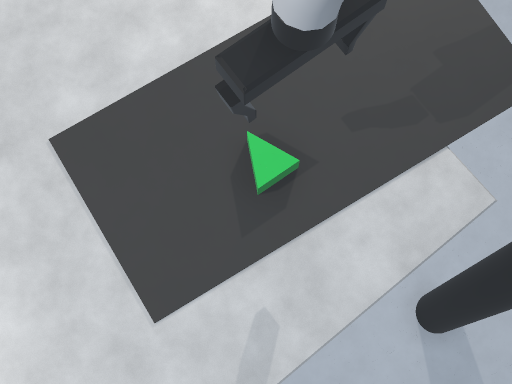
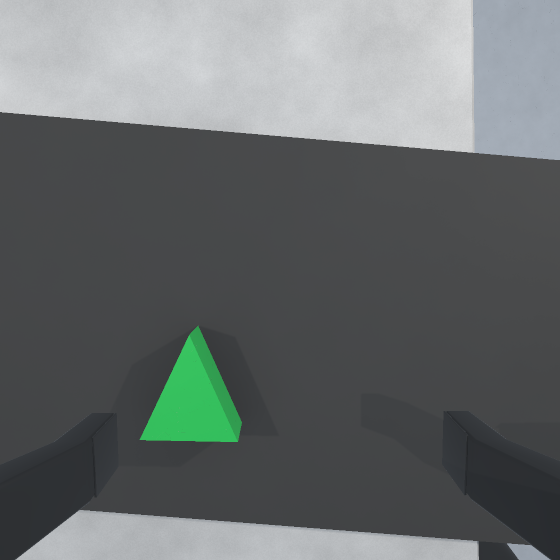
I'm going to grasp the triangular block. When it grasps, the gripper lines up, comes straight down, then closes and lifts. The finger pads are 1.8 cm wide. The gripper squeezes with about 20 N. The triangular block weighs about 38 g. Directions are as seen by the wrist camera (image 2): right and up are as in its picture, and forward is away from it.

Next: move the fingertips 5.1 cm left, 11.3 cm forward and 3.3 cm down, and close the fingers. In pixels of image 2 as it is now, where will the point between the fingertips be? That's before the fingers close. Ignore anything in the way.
(190, 427)

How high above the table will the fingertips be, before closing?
1.4 cm

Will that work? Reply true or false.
true

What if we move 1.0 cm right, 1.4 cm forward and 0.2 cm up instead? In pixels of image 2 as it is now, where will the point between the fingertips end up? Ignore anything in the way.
(307, 420)

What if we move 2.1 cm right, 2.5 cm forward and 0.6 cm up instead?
(336, 401)

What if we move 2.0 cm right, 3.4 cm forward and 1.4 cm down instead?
(330, 443)

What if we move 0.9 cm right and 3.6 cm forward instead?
(301, 408)

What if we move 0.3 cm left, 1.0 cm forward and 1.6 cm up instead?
(272, 382)

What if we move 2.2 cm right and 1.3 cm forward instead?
(342, 426)

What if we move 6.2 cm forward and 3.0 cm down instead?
(280, 458)

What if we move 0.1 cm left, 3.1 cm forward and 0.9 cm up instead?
(276, 390)
